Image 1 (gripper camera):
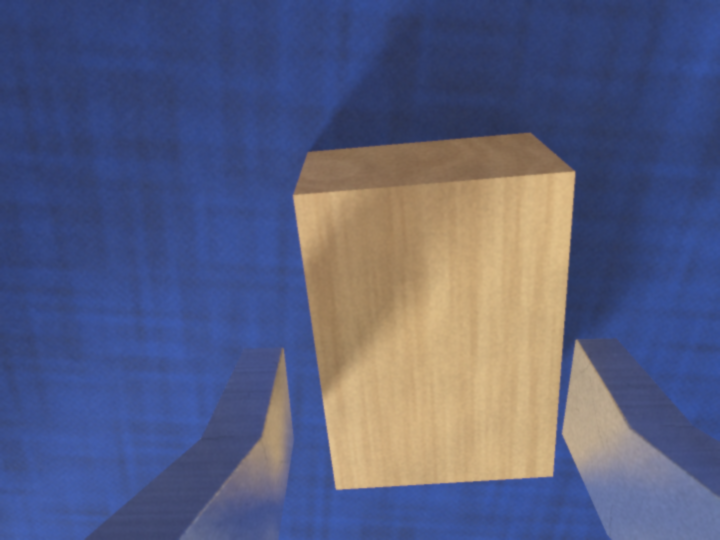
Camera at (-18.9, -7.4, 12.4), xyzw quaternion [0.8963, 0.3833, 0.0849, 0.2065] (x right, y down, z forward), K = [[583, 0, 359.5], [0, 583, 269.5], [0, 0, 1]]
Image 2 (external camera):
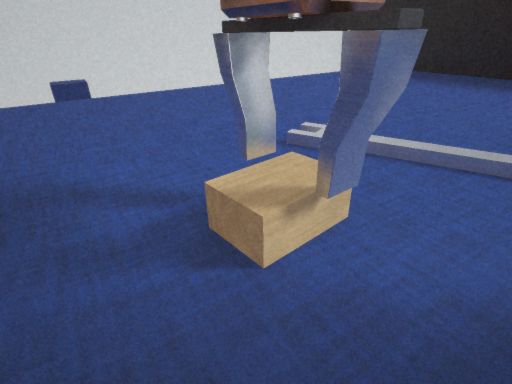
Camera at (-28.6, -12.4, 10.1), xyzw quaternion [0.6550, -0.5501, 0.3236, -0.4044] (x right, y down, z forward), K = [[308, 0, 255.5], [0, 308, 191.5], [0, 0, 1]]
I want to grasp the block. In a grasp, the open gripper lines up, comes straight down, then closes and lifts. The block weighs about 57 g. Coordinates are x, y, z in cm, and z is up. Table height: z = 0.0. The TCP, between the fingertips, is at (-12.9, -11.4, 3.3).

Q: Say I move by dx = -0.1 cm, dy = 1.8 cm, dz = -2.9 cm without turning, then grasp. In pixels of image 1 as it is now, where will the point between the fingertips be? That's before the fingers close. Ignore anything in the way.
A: (469, 266)

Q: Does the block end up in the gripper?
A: No.
